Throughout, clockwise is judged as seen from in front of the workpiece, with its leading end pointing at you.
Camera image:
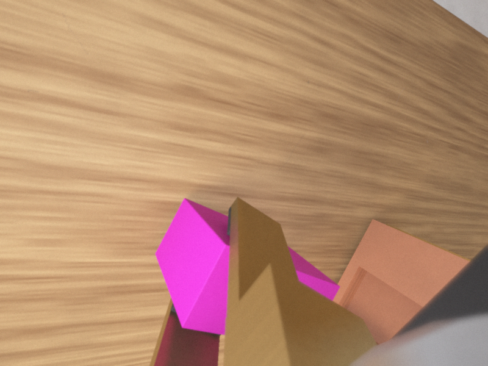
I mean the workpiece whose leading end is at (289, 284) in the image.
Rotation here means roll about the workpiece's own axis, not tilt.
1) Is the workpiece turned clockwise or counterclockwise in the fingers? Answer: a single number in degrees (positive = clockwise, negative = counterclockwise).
14
